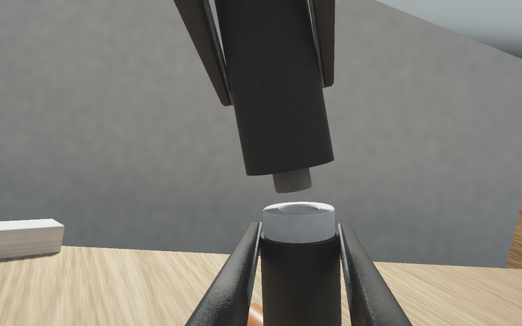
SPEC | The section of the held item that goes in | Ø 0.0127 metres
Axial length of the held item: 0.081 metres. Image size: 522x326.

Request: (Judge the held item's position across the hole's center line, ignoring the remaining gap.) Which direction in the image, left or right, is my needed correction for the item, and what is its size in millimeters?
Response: Right, 1 mm
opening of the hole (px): (298, 208)
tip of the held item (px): (293, 189)
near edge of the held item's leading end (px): (293, 191)
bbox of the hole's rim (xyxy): [278, 204, 318, 212]
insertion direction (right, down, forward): [0.04, 1.00, 0.08]
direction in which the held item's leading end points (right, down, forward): [0.18, 0.98, 0.07]
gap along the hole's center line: 6 mm
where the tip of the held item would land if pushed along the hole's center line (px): (294, 207)
